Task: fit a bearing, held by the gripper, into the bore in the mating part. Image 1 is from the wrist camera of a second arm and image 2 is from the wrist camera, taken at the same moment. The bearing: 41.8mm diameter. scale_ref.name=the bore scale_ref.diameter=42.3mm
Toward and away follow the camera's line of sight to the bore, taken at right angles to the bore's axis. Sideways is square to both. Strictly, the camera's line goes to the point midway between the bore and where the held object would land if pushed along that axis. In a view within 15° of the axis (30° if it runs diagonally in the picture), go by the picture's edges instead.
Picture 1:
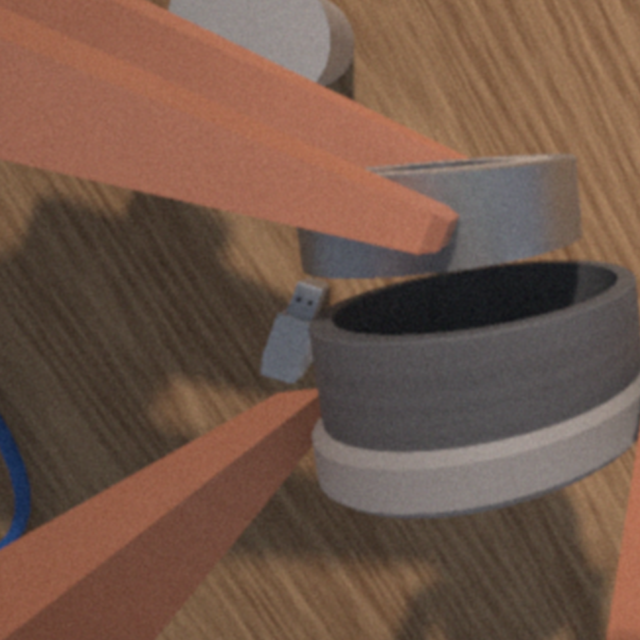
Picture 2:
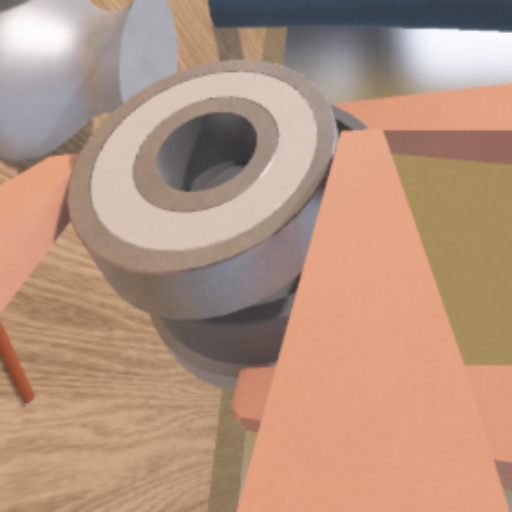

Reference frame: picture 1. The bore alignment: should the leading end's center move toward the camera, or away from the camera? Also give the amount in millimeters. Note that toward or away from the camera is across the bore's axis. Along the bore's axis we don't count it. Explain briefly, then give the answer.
Picture 1: leading end at (452, 248), bore at (484, 292)
Picture 2: leading end at (226, 198), bore at (263, 194)
Let g be the gap along the axis, d the offset away from picture 1's camera, and s the offset to the right in picture 1
s ≈ -3.9 mm
In picture 1 it looks 7.9 mm out along the axis: 0.98 g + 0.21 d = 7.9
In picture 2 it looks -6.0 mm across the axis (right is positive): -0.99 d + 0.16 s = -6.0
Solving: g = 6.9 mm, d = 5.4 mm
Answer: Toward, 5.4 mm
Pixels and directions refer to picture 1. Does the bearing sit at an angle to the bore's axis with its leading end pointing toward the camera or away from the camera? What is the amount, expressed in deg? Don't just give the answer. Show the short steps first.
If it were straight, the bearing would be seen about 81° from end-on
It's seen about 81° from end-on
Its back end leans 81 - 81 = 0°
Answer: 0°
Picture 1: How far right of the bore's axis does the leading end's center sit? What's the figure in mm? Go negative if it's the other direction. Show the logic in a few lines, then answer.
Leading end at (452, 248), bore at (484, 292)
Gap along the axis ≈ 6.9 mm
Pushed straight in, it lands at (457, 289)
Its miss has a component of 26.0 px left
Scale that way ≈ 6.66 px/mm
Offset = 26.0 / 6.66 = 3.9 mm
Answer: -3.9
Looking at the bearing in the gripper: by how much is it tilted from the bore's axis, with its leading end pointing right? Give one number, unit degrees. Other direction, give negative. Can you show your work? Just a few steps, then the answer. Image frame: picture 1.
Leading end at (452, 248)
10 mm back along its center line: (445, 187)
If it were straight, that would be at (445, 187)
The difference has a component of 0.4 px right
At about 6.72 px/mm, that's 0.4 / 6.72 = 0.1 mm
Its back end leans asin(0.1 / 10) = 1° that way, so its leading end points left
Answer: -1
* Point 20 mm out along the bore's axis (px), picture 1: (469, 168)
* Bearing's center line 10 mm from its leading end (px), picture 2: (212, 163)
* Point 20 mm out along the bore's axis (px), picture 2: (241, 125)
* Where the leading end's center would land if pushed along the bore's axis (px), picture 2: (235, 220)
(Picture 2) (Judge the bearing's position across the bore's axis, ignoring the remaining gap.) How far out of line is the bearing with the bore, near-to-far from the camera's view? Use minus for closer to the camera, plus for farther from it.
-2.7 mm
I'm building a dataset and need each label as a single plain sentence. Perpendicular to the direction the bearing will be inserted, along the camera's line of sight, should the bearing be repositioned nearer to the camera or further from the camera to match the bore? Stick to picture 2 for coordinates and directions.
It should be repositioned further from the camera.
